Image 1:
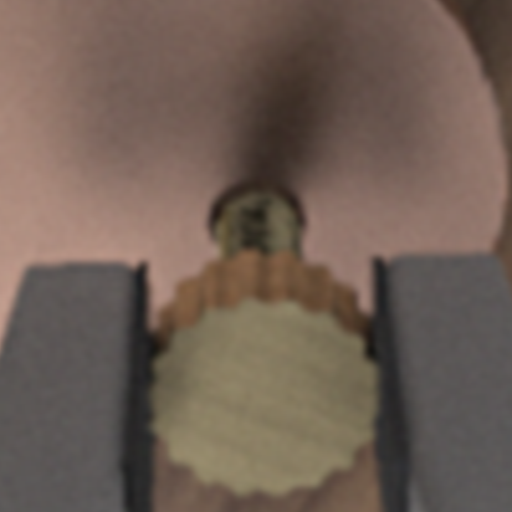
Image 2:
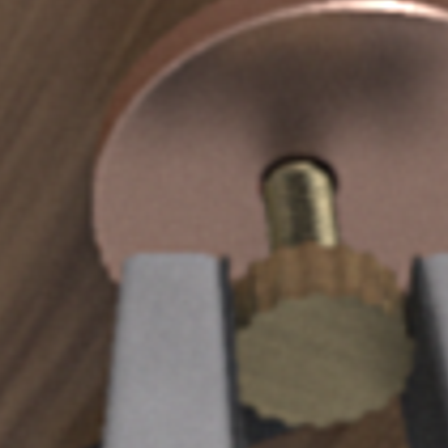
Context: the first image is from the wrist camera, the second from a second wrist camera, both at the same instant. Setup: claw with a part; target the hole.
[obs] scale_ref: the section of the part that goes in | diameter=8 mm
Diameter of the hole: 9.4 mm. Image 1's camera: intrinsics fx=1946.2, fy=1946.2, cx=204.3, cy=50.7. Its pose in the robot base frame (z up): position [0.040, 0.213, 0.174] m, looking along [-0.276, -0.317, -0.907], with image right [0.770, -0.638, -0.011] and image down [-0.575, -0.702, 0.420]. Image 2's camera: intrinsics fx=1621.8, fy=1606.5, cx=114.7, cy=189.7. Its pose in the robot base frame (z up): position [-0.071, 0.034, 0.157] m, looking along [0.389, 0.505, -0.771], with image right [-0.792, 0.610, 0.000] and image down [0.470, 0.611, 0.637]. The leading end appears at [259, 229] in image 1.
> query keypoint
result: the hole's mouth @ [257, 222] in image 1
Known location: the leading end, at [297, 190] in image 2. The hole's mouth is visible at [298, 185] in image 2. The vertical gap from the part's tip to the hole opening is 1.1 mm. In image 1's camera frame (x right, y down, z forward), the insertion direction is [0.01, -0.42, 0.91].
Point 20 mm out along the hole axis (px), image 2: [314, 305]
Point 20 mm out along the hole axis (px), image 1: [260, 339]
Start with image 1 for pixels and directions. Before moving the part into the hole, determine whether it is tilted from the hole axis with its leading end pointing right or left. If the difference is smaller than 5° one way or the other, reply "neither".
neither
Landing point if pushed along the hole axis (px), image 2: [296, 184]
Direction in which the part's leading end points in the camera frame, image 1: [0.01, -0.42, 0.91]
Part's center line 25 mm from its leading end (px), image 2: [318, 345]
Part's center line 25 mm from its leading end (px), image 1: [263, 382]
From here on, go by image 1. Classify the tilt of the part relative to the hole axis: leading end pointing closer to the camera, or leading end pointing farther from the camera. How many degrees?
0°
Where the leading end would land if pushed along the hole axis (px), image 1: [259, 223]
